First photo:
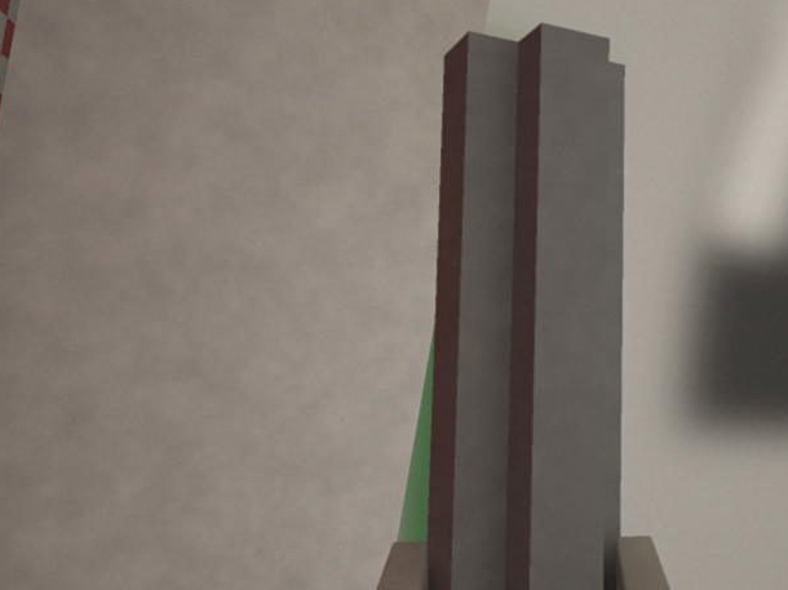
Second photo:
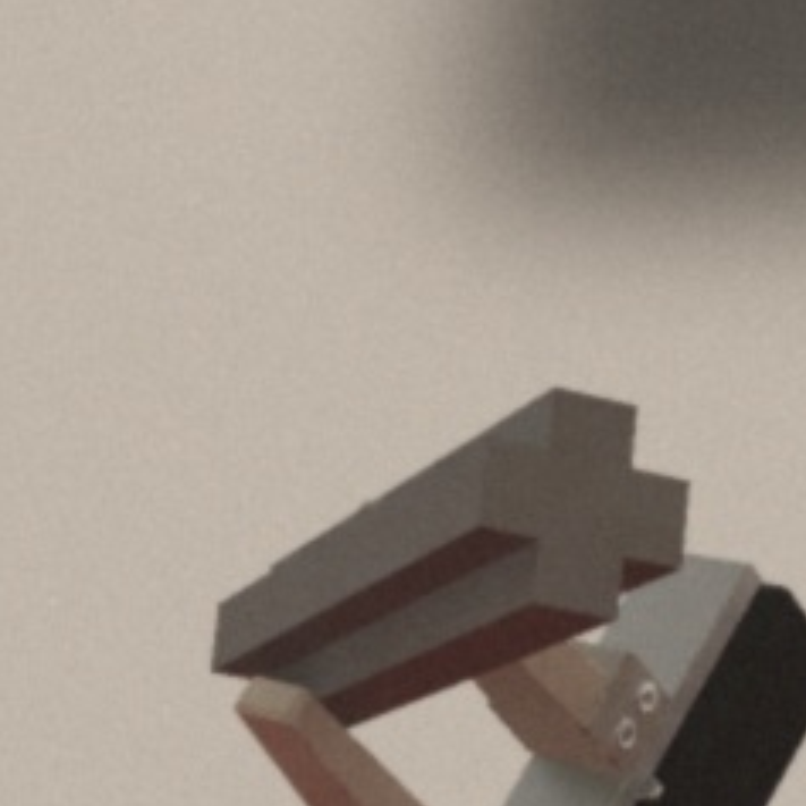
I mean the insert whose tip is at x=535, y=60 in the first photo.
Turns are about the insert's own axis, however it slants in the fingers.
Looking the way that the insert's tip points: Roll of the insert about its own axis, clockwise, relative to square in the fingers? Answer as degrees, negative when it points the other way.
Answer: 25

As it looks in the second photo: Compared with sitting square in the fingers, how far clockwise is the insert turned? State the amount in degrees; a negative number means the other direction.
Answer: -25

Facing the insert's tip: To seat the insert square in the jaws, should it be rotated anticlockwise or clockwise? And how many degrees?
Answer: Clockwise, 25°

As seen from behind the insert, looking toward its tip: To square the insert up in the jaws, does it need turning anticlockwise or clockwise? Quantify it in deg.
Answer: Anticlockwise, 25°
